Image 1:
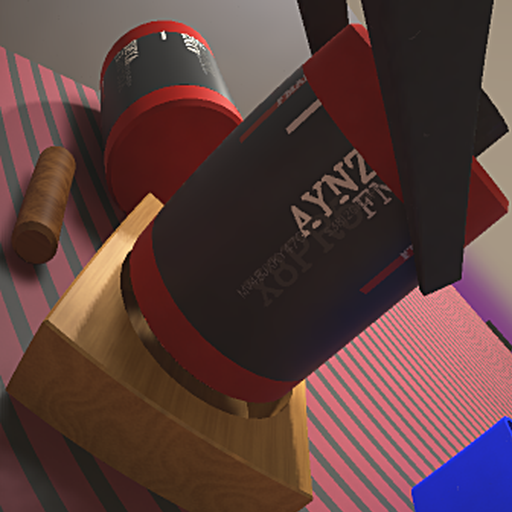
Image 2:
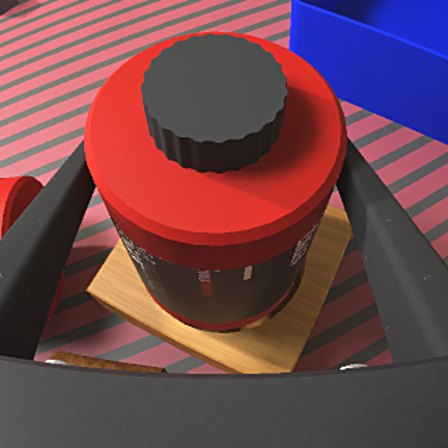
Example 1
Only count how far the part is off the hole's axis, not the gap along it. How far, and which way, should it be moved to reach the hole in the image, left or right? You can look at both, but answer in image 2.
2 mm right

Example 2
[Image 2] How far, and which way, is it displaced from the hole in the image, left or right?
2 mm left

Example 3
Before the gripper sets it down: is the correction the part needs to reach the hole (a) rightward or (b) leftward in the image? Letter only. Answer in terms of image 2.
a

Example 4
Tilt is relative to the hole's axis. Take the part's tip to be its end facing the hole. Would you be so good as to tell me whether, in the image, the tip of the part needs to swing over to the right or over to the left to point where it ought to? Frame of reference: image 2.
It needs to swing 3° over to the right.
